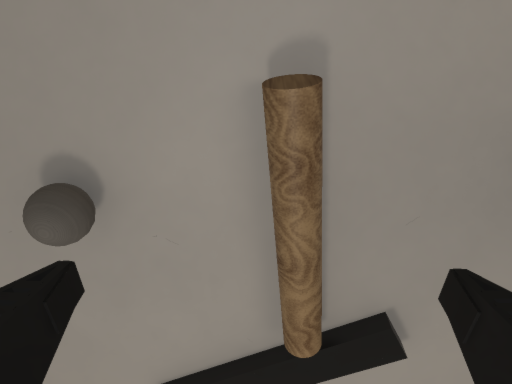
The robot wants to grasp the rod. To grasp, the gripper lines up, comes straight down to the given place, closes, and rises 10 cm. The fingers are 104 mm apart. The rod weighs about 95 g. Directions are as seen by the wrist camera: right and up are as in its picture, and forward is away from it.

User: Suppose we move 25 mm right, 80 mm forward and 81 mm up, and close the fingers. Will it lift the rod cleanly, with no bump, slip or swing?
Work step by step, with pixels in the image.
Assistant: Open fingertips: (207, 82) and (408, 84)
Their height above the table: 14 mm
Way in: clear.
The fingers overlap it by 17 mm from their tips.
Width at the pads: 30 mm
Once gripped, the pads press on it head-on.
Weight: about 95 g
Center of mass: (298, 241), 103 mm horizontally from the middle of where it's gripped
The pads can hold that.
Answer: Yes.

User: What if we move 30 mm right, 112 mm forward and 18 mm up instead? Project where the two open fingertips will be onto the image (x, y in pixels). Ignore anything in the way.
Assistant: (222, 202) and (392, 205)

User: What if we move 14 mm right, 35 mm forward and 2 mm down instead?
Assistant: (161, 259) and (429, 264)

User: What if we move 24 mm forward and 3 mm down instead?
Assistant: (114, 268) and (406, 274)
